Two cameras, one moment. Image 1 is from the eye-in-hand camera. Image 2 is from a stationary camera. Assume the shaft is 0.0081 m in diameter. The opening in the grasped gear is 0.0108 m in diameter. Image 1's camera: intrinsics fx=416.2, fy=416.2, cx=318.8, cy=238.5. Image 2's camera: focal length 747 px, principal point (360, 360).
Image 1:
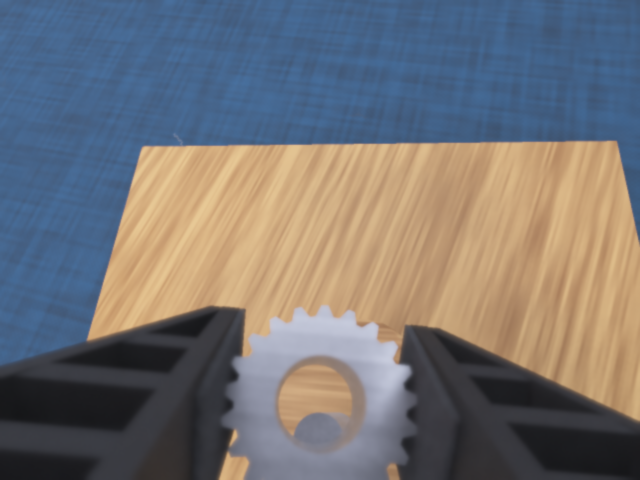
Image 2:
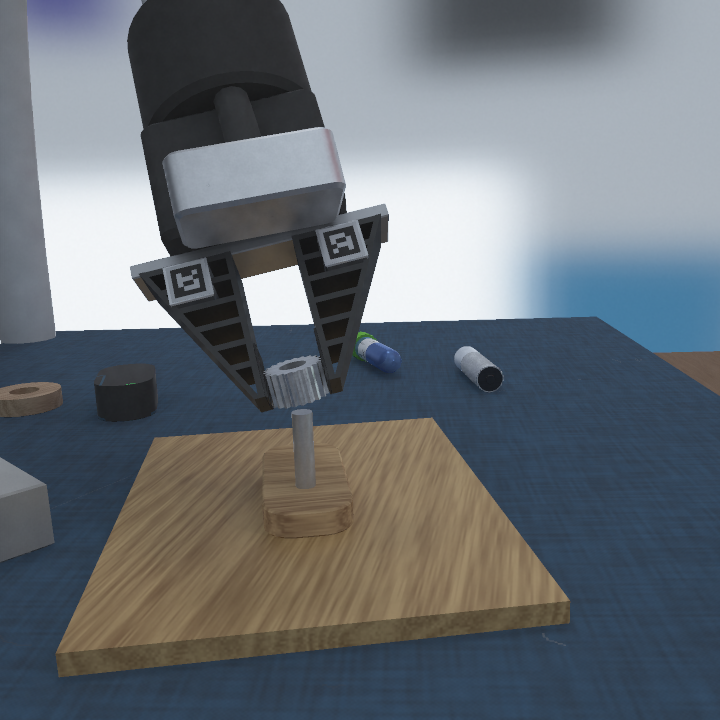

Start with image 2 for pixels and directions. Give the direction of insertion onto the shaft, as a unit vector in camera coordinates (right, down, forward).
[0.04, 0.98, 0.22]

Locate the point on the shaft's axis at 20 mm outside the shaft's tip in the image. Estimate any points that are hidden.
(299, 362)

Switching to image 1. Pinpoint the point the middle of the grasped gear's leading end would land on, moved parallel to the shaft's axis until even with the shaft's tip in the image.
(322, 403)

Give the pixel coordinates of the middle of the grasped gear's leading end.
(315, 403)

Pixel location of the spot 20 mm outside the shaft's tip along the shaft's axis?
(293, 451)

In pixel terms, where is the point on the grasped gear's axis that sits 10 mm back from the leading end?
(319, 402)

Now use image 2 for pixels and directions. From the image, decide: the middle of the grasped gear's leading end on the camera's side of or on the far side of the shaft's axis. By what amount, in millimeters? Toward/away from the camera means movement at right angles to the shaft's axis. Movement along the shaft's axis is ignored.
camera's side, 5.4 mm

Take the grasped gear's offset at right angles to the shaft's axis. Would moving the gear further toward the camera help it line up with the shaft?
No

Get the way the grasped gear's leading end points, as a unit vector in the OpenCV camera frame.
[0.23, 0.94, 0.24]

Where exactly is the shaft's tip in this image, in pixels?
(301, 412)

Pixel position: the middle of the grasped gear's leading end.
(300, 397)

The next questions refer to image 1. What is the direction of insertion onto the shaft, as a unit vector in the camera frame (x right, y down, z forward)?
[0.14, 0.38, 0.91]

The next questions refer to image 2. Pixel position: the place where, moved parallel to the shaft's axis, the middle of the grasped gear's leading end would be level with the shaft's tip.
(302, 415)

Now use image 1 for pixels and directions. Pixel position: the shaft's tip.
(318, 440)

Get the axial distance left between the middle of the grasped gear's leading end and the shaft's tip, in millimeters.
7.4 mm

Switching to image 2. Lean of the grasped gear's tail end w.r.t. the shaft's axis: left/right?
left

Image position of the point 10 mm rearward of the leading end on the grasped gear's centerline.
(294, 372)

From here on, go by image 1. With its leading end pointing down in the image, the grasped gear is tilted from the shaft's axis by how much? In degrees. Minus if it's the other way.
-1
